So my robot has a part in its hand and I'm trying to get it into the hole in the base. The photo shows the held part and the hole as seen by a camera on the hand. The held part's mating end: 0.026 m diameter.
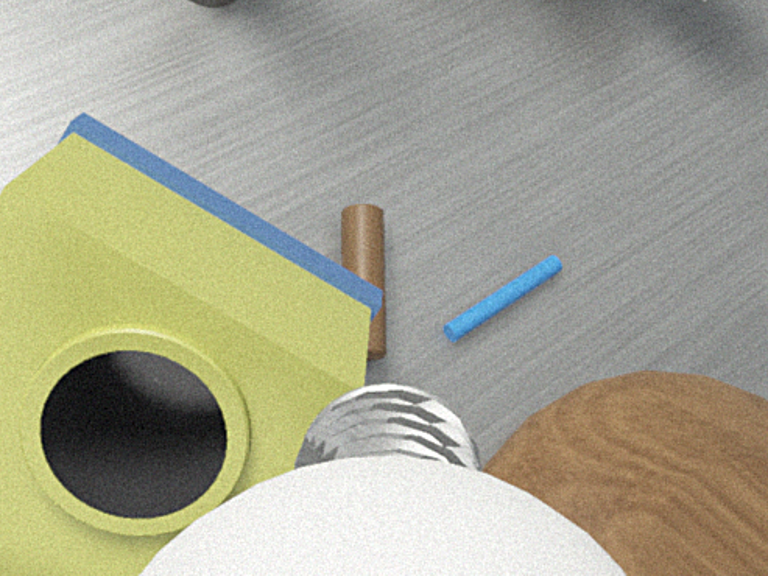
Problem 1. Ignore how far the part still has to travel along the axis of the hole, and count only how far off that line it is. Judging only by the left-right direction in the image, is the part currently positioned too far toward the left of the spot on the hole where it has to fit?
No
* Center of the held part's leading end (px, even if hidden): (388, 462)
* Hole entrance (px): (133, 436)
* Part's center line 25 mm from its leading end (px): (386, 564)
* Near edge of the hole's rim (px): (152, 353)
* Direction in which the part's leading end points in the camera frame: [-0.03, -0.29, 0.96]
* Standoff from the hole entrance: 3.6 mm
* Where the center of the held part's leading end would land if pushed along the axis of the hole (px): (388, 450)
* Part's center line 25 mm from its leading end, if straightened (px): (384, 563)
